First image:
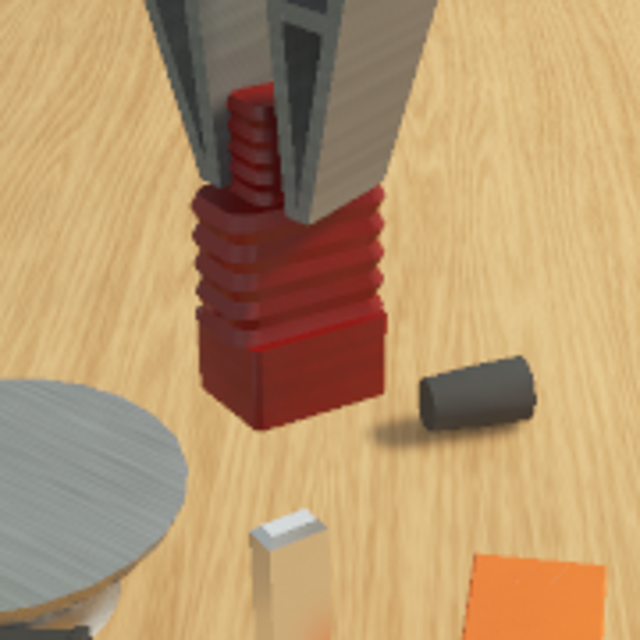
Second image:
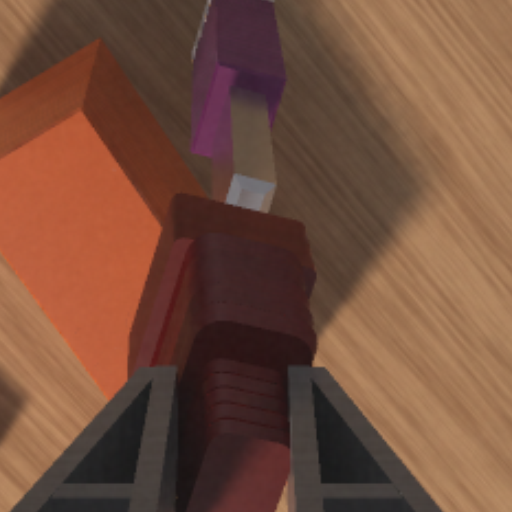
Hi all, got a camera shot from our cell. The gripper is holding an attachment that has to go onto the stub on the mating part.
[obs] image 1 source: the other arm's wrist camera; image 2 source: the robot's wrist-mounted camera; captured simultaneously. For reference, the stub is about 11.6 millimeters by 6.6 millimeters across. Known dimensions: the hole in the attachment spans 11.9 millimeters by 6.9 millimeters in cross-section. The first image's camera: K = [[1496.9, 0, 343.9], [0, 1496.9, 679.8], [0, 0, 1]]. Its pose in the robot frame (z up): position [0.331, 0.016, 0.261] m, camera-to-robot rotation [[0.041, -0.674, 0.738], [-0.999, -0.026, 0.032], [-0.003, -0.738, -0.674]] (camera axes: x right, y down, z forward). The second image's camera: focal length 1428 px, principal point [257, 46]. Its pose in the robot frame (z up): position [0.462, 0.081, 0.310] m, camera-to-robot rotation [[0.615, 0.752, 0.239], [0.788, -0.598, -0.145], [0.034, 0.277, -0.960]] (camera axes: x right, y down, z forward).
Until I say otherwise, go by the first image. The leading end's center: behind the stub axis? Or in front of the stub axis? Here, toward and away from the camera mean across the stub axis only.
In front
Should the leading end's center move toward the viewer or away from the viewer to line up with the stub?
Away
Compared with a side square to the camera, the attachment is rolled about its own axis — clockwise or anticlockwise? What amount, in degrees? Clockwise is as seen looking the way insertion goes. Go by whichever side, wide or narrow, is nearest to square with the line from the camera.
Anticlockwise, 31 degrees
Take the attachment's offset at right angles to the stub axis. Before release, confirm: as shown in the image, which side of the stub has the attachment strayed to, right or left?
Right
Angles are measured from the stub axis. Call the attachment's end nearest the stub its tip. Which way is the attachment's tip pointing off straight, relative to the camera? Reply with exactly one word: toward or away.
toward
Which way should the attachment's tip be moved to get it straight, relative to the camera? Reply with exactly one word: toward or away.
away
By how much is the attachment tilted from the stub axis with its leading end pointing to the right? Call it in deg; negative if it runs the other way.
0
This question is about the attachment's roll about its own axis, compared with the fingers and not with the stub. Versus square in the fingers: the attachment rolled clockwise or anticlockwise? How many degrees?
Clockwise, 17 degrees
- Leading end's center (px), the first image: [292, 390]
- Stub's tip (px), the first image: [288, 522]
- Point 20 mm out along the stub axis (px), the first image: [285, 419]
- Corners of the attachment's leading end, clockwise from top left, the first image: [197, 386], [325, 349], [388, 394], [257, 435]
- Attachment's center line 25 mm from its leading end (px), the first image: [289, 229]
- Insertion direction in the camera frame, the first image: [0.00, 0.74, 0.67]
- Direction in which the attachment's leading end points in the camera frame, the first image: [0.00, 0.78, 0.62]
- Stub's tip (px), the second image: [244, 217]
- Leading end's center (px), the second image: [216, 283]
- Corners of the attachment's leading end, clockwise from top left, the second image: [173, 189], [308, 222], [256, 372], [126, 343]
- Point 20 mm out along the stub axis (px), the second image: [248, 275]
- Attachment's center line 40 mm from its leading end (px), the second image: [234, 472]
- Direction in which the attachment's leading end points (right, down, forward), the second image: [-0.07, -0.33, 0.94]
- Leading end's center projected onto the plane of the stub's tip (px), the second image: [214, 200]
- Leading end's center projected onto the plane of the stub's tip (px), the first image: [297, 541]
